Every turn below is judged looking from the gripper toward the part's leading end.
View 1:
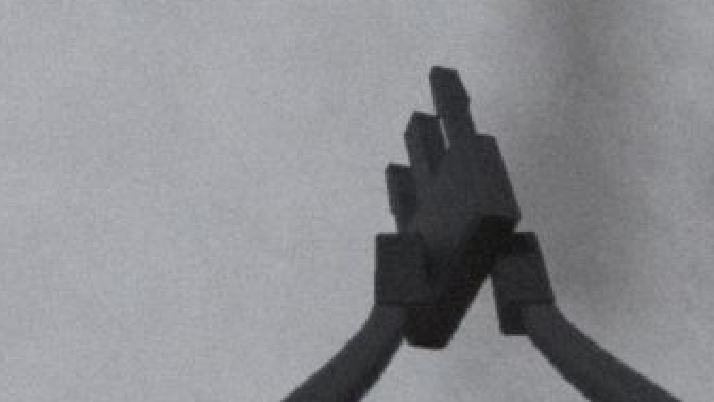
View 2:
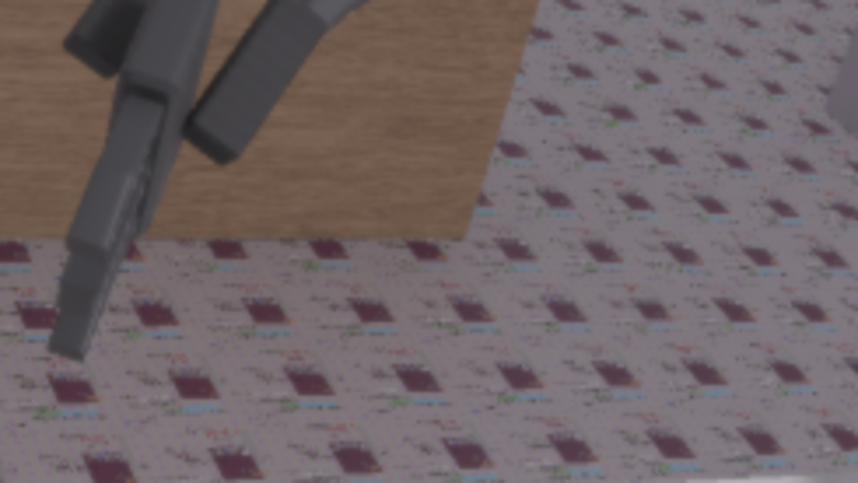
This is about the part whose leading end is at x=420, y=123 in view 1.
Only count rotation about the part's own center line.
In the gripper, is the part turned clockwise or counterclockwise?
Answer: Clockwise
